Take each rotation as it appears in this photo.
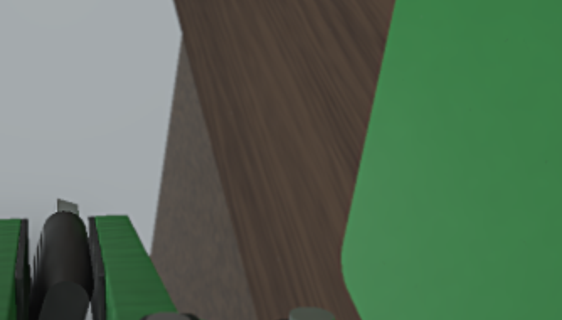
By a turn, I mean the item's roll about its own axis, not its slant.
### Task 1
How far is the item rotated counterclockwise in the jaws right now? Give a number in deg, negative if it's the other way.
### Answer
-18
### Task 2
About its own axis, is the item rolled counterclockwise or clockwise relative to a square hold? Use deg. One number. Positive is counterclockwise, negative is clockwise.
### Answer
-18
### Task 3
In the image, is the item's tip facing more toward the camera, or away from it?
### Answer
Away
